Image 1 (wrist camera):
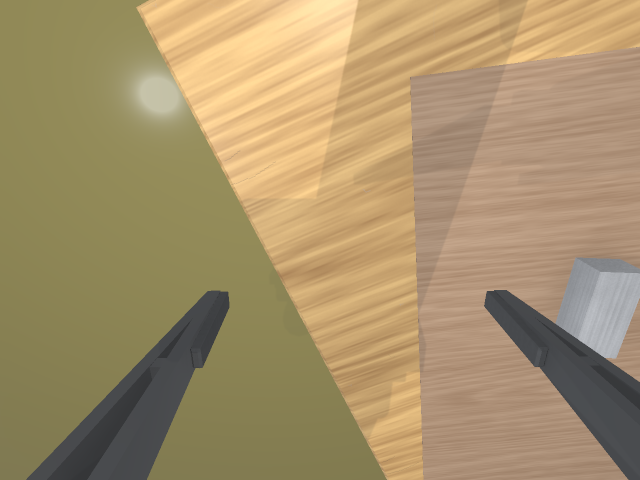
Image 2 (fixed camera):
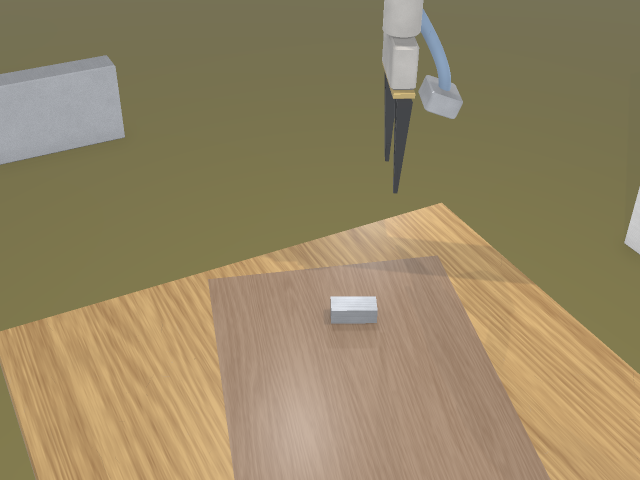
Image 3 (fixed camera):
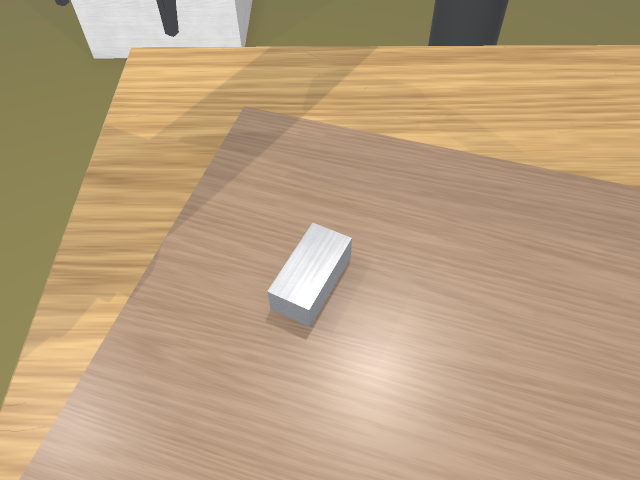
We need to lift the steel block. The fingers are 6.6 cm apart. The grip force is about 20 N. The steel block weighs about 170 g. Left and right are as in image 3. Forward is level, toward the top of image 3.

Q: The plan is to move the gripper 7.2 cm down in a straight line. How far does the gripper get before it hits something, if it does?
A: All the way
